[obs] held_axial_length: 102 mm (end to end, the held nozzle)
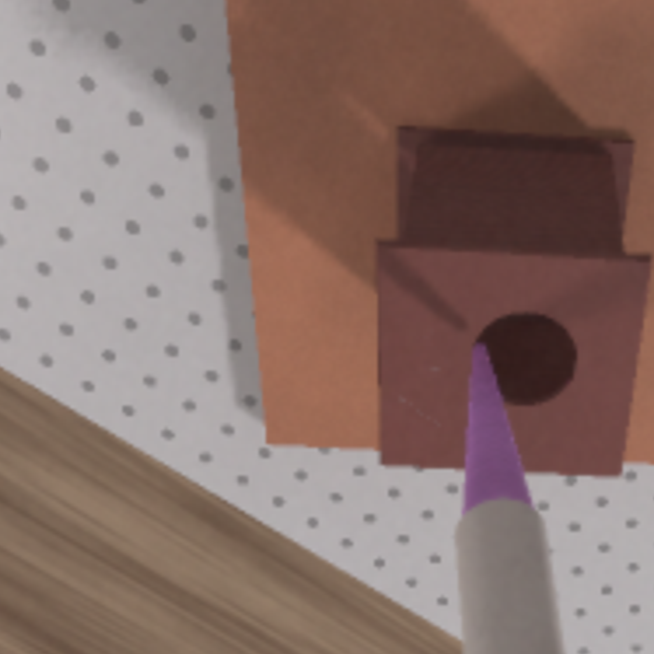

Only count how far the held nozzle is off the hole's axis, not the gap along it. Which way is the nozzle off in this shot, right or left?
It's off to the left.
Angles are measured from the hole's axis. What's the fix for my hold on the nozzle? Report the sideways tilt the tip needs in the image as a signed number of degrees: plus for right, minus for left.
5.1°
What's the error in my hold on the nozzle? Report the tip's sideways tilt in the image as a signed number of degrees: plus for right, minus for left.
-5.1°
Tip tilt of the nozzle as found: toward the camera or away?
As found, the tip is tilted 2.4° toward the camera.
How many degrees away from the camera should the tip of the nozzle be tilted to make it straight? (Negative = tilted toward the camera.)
2.4°
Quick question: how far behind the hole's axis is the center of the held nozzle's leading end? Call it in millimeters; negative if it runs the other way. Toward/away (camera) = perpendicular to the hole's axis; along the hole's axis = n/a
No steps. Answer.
-3
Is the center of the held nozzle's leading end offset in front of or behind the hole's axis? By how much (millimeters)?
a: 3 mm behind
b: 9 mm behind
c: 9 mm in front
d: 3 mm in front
d
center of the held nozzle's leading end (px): (479, 349)
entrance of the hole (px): (524, 360)
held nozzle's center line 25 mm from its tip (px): (491, 454)
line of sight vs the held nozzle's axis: 33.1°
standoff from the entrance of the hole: 2 mm
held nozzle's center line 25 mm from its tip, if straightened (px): (474, 447)
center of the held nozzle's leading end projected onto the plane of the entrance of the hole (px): (479, 341)
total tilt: 5.6°
